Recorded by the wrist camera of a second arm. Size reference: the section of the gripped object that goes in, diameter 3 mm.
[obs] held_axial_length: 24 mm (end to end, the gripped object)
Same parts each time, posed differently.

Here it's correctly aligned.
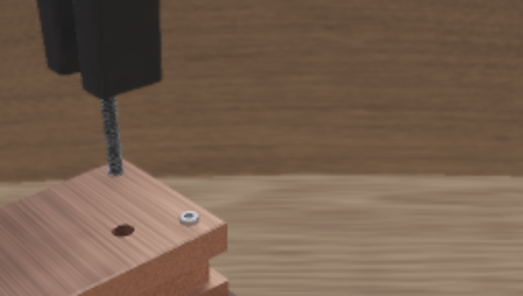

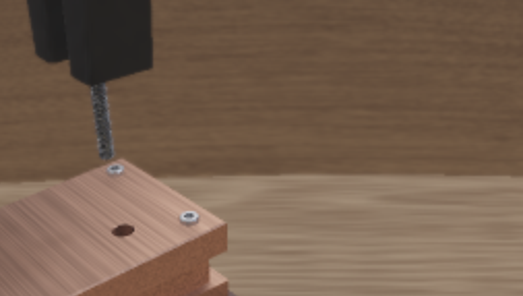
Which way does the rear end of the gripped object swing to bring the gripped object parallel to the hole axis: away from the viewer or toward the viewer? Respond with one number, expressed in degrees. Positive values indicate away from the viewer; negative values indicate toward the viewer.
+8

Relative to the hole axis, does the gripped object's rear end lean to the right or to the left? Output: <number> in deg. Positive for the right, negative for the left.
-1

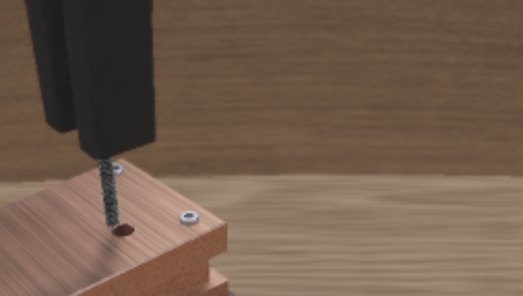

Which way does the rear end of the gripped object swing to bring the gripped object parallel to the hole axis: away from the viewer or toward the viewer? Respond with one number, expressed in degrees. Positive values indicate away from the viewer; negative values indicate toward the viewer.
0

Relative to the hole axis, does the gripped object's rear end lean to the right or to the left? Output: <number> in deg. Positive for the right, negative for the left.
0

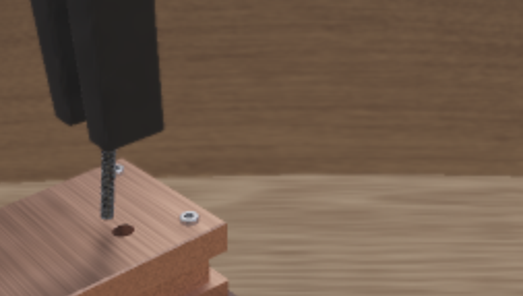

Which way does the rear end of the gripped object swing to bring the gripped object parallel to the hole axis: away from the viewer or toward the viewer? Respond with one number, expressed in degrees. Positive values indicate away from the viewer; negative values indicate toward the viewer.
-2

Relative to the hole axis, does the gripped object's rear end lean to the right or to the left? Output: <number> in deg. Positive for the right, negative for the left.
+8

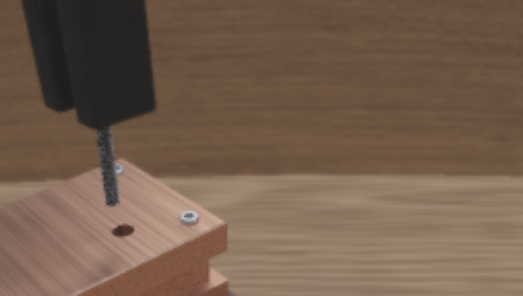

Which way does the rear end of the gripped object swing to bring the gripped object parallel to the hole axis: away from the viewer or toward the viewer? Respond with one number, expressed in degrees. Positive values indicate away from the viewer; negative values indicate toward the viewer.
+1

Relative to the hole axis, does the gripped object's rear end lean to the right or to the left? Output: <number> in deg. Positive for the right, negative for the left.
-1

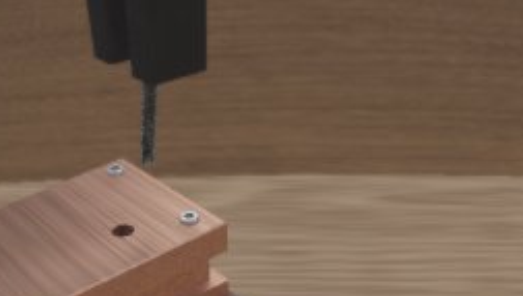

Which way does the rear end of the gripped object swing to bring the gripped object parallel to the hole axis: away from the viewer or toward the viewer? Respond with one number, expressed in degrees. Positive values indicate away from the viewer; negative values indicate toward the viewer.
-4

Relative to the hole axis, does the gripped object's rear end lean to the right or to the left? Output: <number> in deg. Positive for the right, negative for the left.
+7

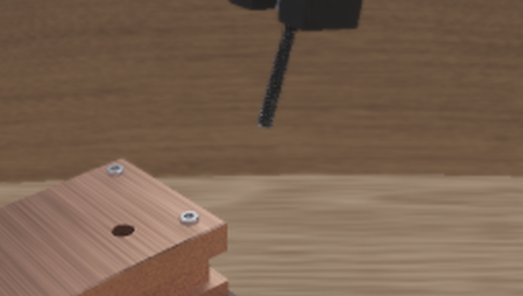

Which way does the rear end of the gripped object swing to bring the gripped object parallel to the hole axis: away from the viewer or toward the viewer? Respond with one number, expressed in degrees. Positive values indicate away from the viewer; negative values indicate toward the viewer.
-13

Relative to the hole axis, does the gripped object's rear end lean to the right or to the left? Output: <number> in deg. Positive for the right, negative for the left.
+16

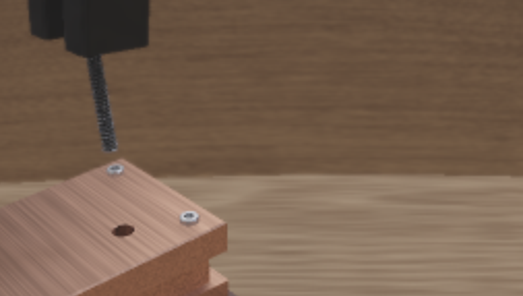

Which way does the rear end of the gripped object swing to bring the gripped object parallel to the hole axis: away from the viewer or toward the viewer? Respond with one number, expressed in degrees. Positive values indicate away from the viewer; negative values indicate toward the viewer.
-8

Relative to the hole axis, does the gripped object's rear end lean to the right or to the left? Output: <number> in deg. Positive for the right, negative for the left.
-4
